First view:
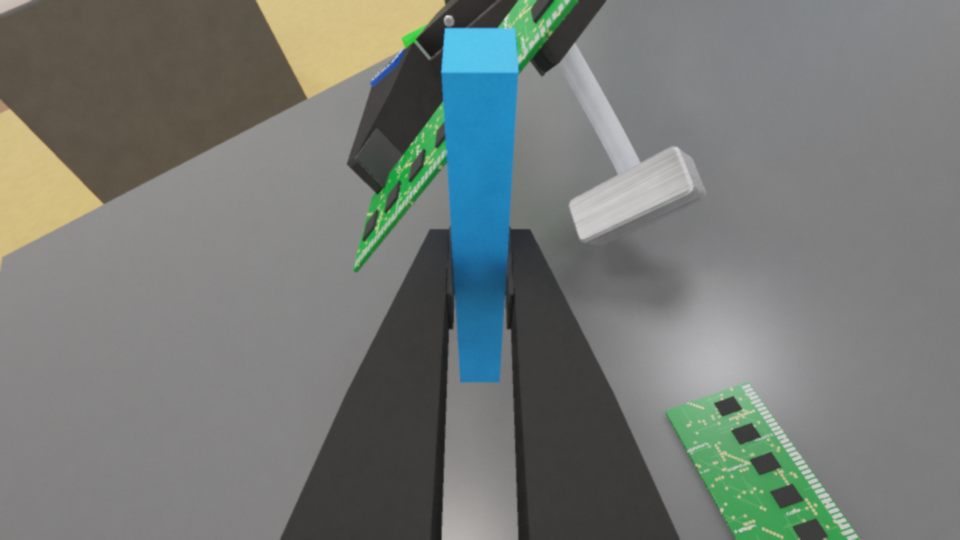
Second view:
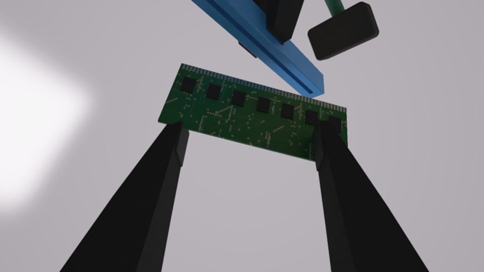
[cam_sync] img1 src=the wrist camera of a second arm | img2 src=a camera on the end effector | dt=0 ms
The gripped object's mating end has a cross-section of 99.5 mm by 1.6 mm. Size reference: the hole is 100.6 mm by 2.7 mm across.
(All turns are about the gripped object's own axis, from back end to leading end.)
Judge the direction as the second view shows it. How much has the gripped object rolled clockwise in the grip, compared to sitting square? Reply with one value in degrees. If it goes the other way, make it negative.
12
